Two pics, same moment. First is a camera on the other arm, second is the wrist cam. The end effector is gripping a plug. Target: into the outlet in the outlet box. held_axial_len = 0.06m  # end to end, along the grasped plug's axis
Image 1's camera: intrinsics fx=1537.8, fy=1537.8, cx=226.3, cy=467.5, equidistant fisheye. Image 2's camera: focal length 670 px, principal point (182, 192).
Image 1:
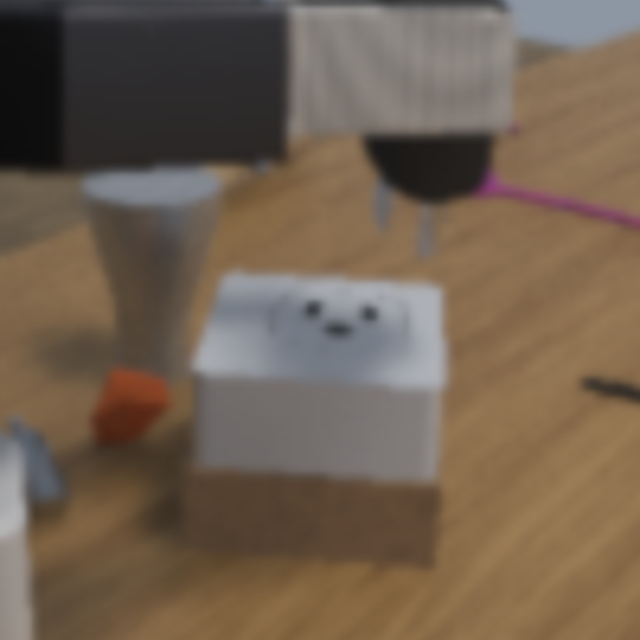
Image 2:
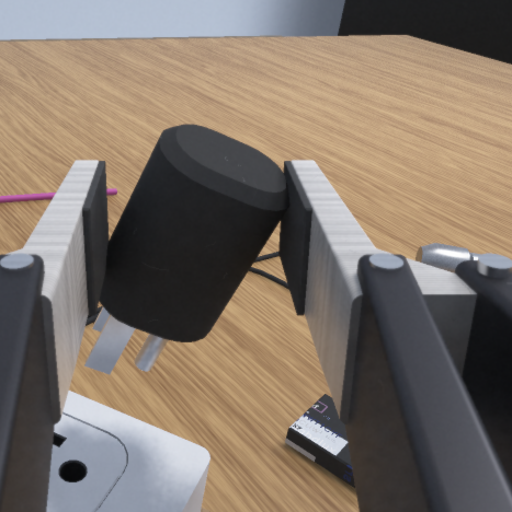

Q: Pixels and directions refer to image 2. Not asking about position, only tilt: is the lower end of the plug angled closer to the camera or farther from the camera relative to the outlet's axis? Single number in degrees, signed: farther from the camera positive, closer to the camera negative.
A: 8
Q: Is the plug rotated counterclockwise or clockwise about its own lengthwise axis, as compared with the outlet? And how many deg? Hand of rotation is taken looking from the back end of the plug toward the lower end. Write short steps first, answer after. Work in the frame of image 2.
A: Across its lower end, its midline runs from (88, 345) to (151, 368)
Matched to the outlet, that would run from (93, 337) to (147, 376)
So it's rolled about 24° counterclockwise
Final answer: counterclockwise, 24°
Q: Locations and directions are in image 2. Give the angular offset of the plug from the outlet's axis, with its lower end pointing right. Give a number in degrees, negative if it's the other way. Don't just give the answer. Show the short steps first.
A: Lower end at (120, 357)
50 mm back along its center line: (209, 197)
If it were straight, that would be at (140, 167)
The difference has a component of 69.4 px right
At about 4.72 px/mm, that's 69.4 / 4.72 = 14.7 mm
Its back end leans asin(14.7 / 50) = 17° that way, so its lower end points left
Final answer: -17
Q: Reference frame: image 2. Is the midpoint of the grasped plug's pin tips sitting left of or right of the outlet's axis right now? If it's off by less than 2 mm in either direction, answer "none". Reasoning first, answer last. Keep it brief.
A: Lower end at (120, 357), outlet at (52, 461)
Gap along the axis ≈ 23.8 mm
Pushed straight in, it lands at (112, 431)
Its miss has a component of 57.9 px right
Scale that way ≈ 4.05 px/mm
Offset = 57.9 / 4.05 = 14.3 mm
Final answer: right
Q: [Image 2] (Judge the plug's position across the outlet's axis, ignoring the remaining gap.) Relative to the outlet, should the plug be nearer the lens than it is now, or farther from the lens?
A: Nearer
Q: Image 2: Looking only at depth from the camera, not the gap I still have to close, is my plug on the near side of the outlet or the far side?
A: It's on the far side.
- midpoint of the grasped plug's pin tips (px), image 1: (417, 235)
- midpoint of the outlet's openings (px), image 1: (340, 319)
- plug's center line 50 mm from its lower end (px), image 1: (438, 35)
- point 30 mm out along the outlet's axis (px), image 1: (346, 192)
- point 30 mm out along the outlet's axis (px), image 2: (57, 361)
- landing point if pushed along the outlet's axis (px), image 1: (410, 337)
